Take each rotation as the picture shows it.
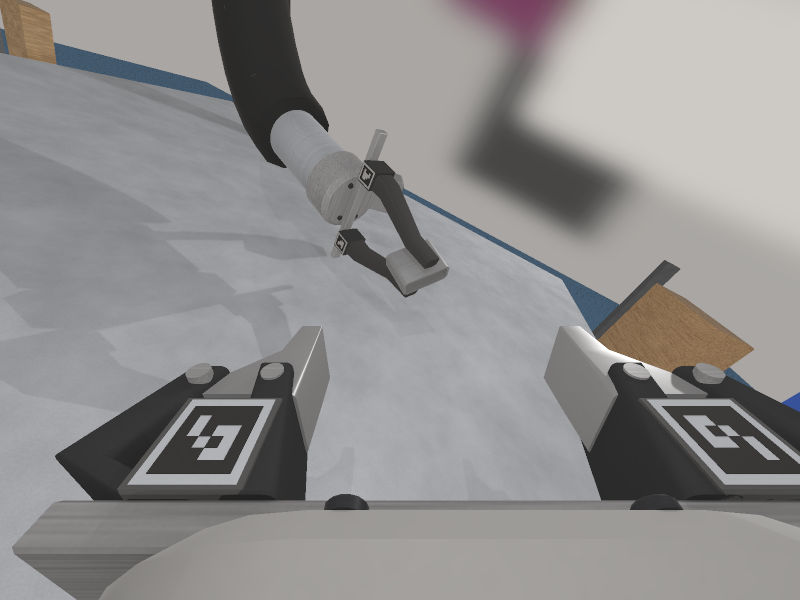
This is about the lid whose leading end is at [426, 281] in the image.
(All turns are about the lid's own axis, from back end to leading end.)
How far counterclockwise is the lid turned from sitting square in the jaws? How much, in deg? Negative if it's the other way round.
27
